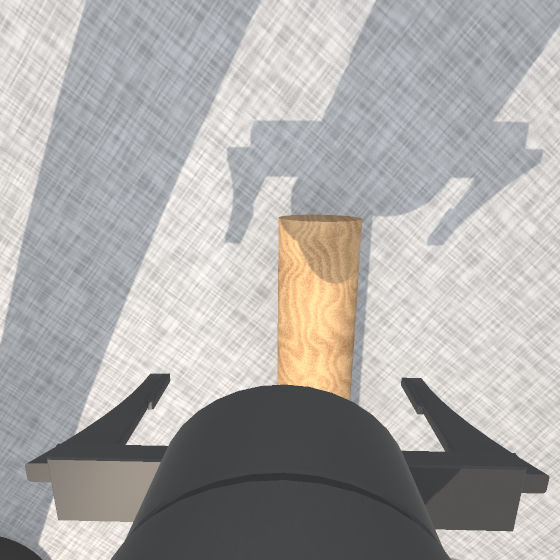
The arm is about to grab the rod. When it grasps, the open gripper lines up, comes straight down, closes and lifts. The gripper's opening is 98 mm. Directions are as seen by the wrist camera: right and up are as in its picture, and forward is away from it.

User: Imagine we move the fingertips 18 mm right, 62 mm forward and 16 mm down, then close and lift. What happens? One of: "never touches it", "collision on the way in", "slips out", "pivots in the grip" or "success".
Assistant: success

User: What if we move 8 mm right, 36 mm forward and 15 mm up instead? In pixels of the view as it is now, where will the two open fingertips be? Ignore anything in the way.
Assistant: (205, 330) and (392, 333)

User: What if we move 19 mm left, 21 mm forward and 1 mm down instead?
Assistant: (144, 366) and (346, 370)
